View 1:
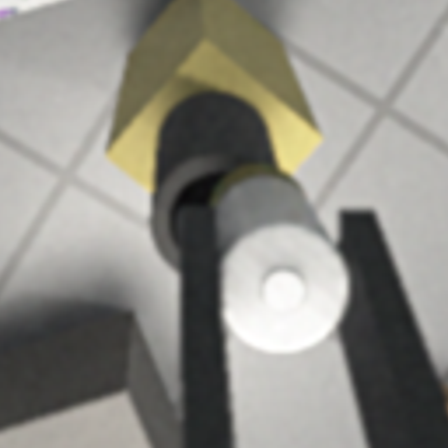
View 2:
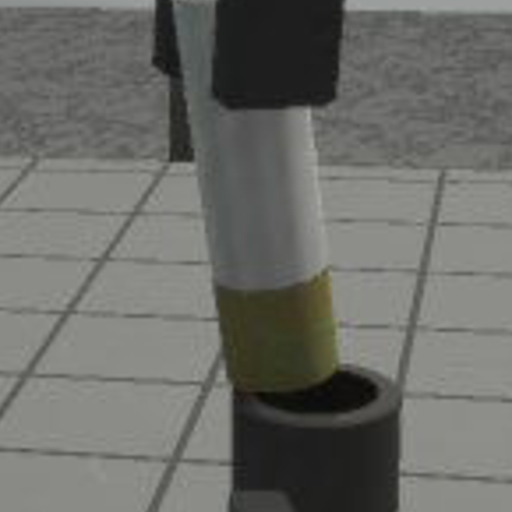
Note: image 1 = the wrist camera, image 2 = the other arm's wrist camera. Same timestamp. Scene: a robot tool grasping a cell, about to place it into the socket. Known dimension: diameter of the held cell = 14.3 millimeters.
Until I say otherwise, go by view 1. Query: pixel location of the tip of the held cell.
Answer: [260, 211]

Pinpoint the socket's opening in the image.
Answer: [220, 221]

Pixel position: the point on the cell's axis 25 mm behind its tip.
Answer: [269, 244]

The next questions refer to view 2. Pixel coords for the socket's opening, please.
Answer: [315, 390]

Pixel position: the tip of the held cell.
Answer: [282, 370]

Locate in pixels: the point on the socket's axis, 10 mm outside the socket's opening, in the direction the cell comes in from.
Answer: [316, 315]

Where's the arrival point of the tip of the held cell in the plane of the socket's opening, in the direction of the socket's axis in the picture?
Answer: [282, 377]

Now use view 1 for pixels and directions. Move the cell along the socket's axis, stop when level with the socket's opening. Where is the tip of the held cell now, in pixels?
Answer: [259, 209]

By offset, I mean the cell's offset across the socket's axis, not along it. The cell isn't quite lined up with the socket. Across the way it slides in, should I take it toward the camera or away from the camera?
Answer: away

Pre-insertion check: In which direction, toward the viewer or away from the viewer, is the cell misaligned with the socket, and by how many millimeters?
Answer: Toward the viewer, 1 mm

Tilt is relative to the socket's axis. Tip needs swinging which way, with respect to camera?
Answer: Toward the camera.

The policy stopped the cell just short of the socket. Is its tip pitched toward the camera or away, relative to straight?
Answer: Its tip is pitched away from the camera.
